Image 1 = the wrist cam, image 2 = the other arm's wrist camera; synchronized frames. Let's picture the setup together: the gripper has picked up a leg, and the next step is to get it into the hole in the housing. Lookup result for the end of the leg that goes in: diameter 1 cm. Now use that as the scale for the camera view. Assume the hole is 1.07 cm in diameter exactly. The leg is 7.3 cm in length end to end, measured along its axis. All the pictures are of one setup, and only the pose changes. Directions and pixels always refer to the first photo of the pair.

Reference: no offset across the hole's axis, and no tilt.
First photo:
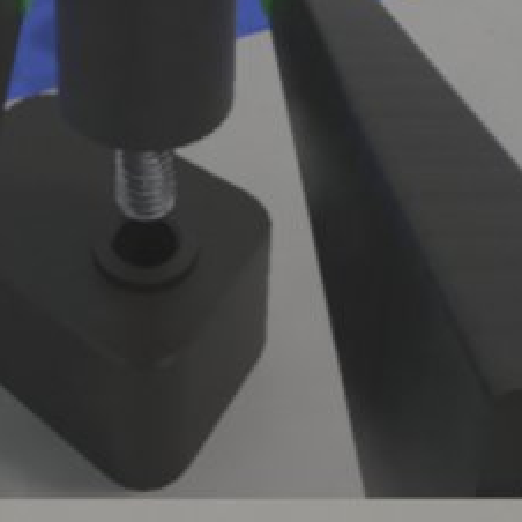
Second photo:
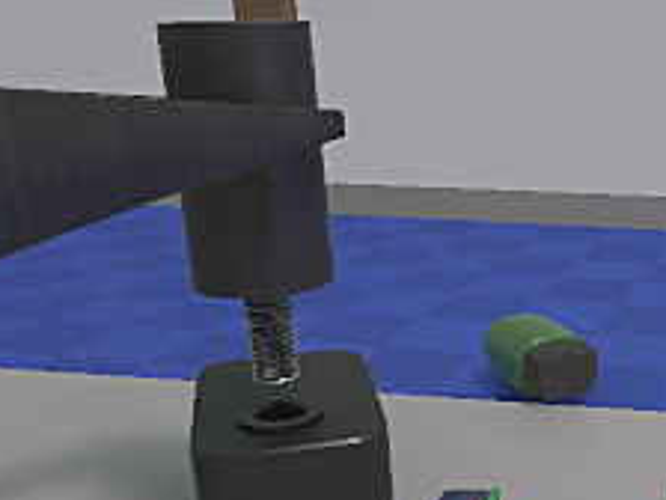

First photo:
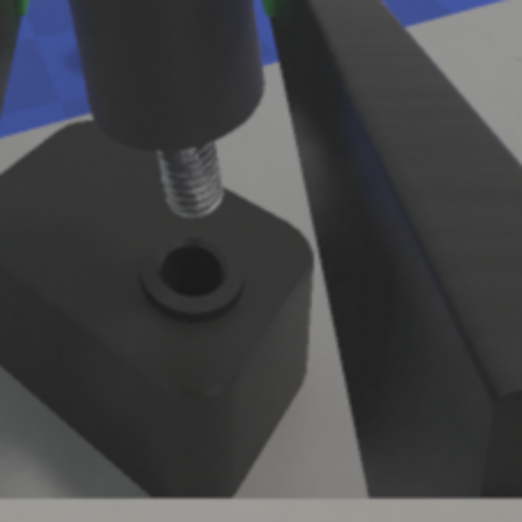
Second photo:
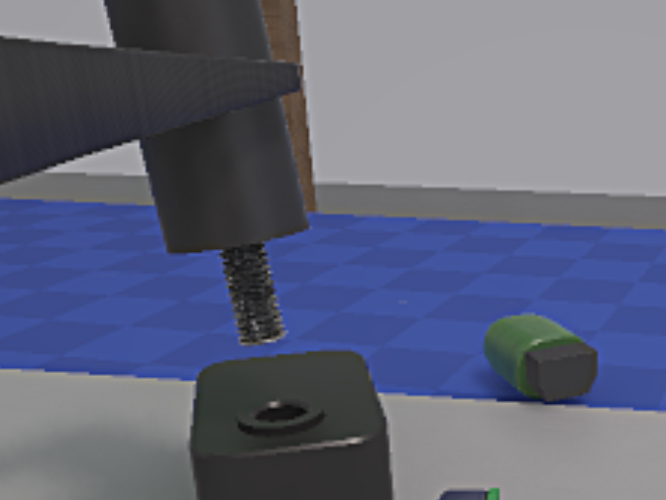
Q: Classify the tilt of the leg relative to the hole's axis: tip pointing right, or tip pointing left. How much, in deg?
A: 9° right

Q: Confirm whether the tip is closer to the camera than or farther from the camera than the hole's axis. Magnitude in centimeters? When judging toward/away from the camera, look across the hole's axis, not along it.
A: 0.23 cm closer
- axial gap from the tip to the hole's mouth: 1.69 cm

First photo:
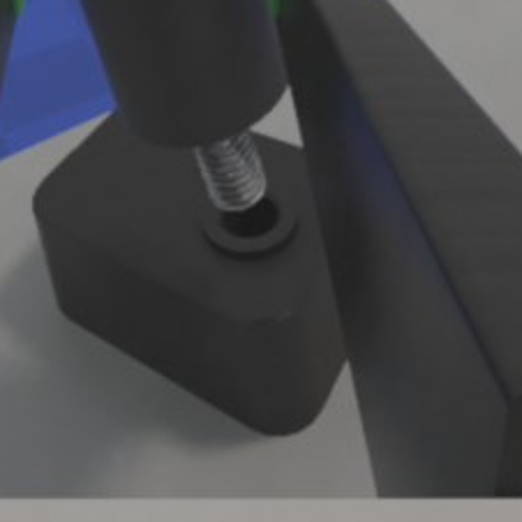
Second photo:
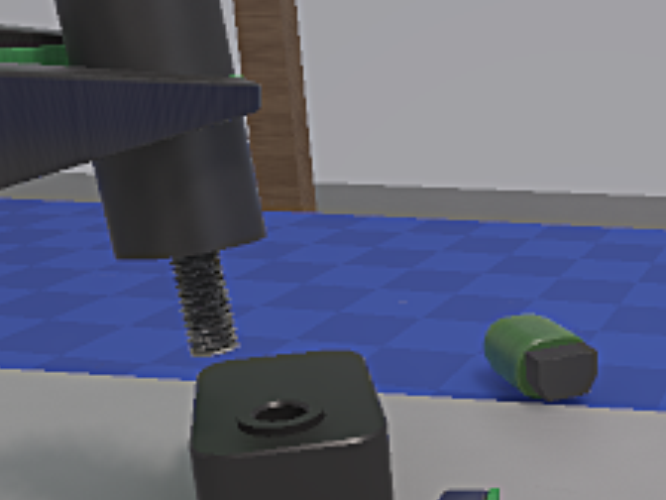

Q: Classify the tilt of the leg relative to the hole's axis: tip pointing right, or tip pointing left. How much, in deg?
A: 7° right

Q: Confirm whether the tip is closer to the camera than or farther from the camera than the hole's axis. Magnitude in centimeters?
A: 1.33 cm closer
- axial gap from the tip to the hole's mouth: 1.75 cm

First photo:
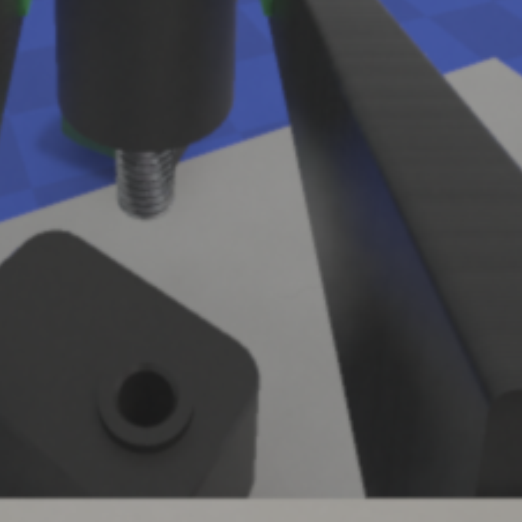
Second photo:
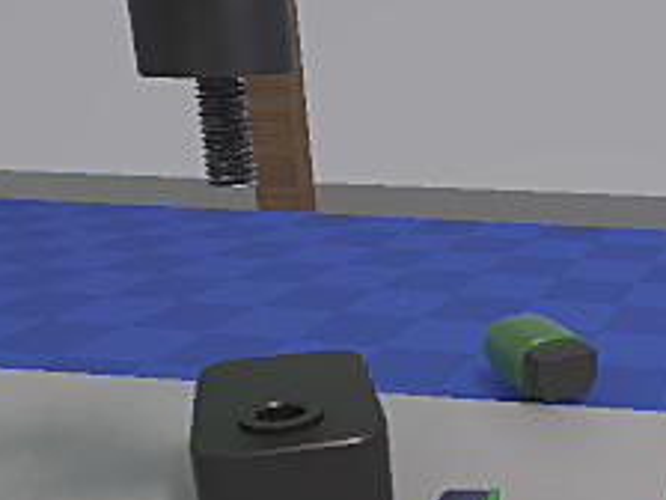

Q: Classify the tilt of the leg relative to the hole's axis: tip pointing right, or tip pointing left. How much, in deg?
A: 0°

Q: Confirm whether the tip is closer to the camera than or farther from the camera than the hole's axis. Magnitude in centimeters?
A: 0.48 cm closer
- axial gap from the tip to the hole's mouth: 4.97 cm
